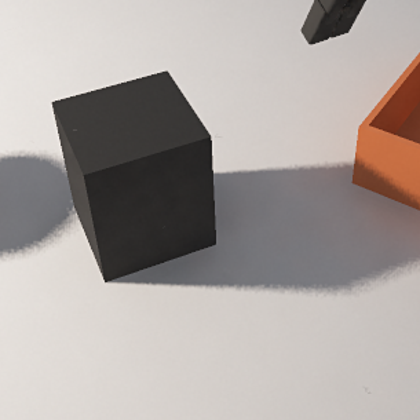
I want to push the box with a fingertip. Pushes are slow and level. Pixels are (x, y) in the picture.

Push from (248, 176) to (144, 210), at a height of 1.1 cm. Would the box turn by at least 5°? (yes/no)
no
